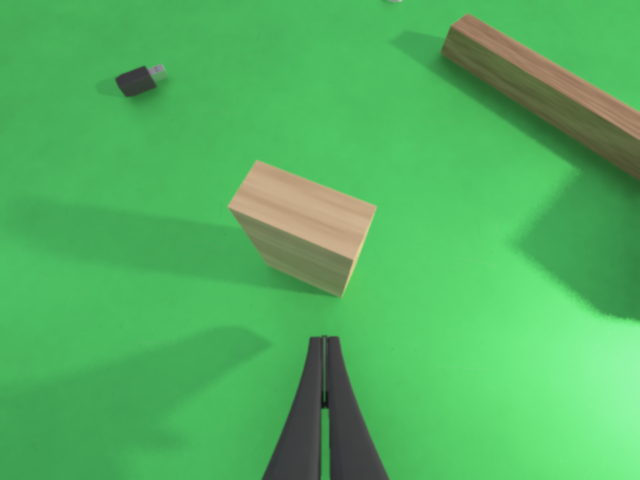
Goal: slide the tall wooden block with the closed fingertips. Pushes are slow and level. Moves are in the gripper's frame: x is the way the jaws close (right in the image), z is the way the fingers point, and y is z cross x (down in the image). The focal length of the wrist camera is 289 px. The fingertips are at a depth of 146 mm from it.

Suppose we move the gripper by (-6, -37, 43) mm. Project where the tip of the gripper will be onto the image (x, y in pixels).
(313, 238)

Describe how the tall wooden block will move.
It slides, and turns counterclockwise by about 35° (seen from above).
